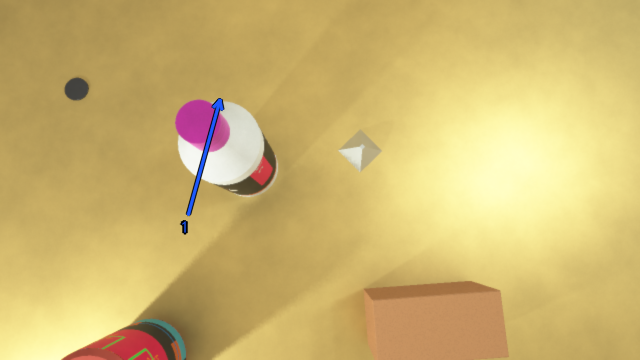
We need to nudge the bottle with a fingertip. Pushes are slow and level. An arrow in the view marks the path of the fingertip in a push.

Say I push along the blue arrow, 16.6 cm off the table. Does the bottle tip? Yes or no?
Yes
